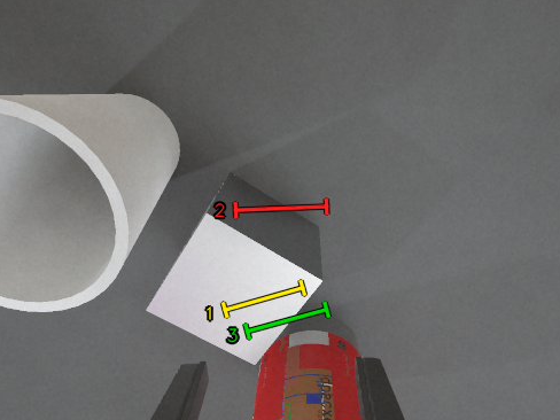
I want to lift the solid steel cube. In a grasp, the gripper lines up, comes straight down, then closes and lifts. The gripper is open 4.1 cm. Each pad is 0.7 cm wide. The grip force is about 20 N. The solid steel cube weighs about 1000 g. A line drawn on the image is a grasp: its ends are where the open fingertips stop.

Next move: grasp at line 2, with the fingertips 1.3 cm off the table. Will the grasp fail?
Yes.
